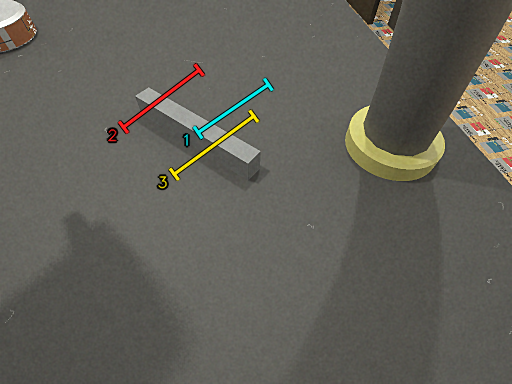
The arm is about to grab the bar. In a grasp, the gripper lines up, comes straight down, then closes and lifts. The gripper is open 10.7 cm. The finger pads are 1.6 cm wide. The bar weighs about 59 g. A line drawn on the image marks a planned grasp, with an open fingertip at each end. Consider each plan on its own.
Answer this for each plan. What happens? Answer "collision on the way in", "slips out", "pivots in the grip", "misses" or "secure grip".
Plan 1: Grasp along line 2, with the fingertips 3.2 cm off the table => misses
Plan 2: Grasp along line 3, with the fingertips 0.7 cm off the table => secure grip
